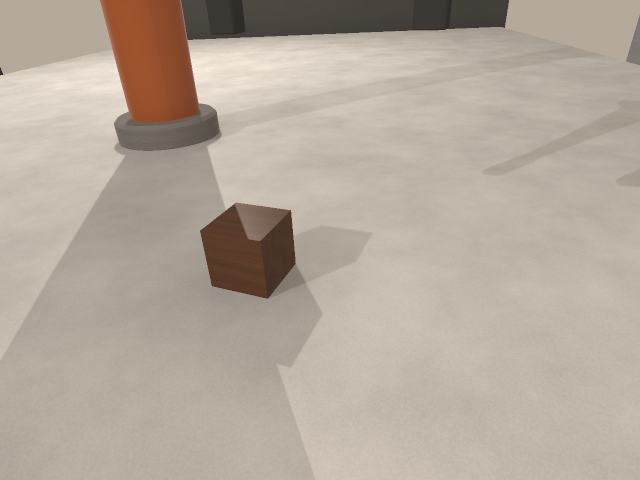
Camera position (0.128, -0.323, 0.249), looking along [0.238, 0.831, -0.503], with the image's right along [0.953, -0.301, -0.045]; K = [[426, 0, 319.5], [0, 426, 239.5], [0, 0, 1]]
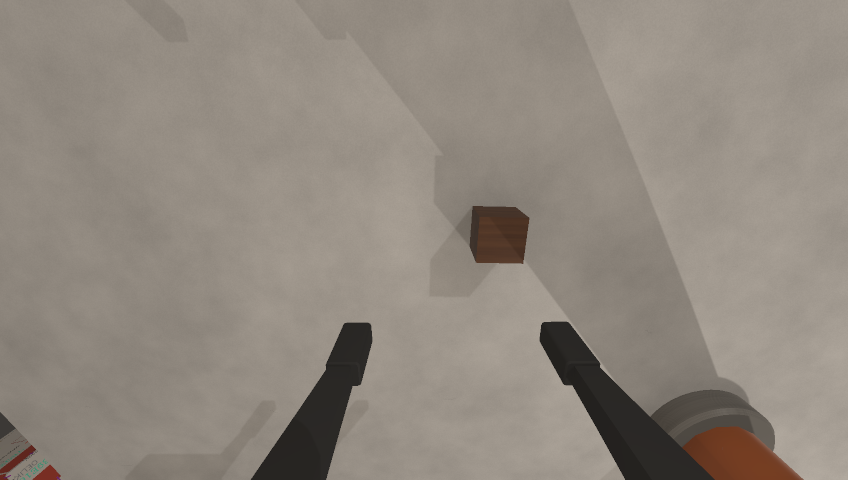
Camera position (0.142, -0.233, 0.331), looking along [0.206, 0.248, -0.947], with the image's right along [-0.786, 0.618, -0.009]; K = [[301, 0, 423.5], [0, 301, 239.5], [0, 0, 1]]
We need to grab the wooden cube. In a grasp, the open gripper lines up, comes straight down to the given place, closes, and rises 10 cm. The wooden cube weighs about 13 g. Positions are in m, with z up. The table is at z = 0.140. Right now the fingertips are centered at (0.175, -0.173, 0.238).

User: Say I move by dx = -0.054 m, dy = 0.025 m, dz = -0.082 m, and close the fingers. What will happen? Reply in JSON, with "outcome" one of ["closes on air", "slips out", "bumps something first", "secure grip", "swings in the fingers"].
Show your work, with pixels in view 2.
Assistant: Open fingertips: (489, 231) and (590, 230)
Their height above the table: 0.016 m
Way in: a finger hits the wooden cube at (492, 231).
Answer: {"outcome": "bumps something first"}
